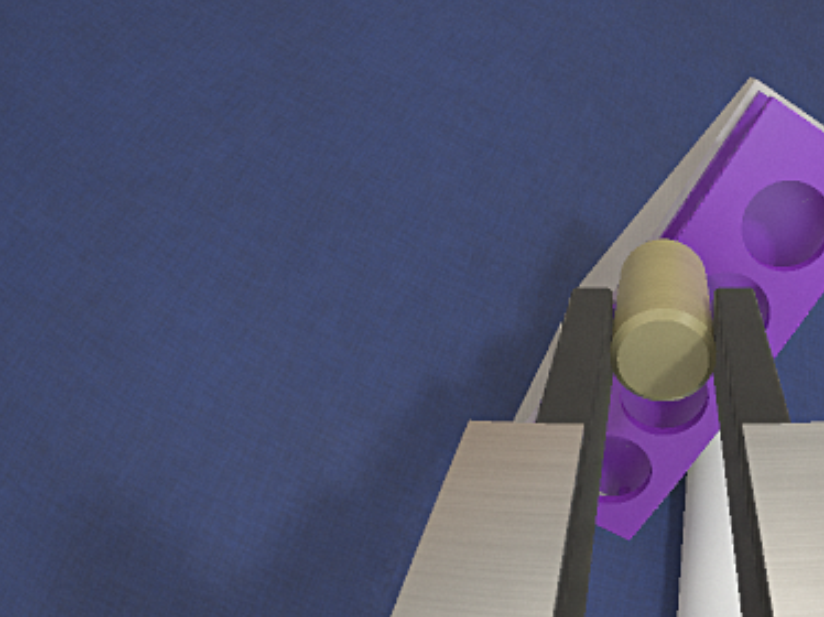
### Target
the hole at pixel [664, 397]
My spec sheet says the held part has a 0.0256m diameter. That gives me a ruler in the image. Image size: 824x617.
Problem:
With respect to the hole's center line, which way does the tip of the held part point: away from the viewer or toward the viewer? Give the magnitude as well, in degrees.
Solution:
4 degrees toward
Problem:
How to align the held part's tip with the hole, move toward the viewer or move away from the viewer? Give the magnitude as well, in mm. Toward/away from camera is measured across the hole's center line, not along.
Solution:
42.4 mm away
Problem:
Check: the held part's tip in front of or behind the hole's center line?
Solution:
in front
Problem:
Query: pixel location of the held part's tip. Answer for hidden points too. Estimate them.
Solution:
[663, 277]
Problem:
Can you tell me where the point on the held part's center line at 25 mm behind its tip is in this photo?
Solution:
[663, 313]
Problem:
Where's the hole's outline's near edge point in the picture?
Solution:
[661, 358]
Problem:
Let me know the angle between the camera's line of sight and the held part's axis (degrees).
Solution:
23
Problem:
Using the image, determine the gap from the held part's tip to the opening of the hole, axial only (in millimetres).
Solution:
2.6
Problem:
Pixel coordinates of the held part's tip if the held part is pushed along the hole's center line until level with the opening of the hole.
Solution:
[662, 274]
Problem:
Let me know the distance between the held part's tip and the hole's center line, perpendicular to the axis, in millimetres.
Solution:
42.5
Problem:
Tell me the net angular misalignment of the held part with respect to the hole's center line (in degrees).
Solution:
5
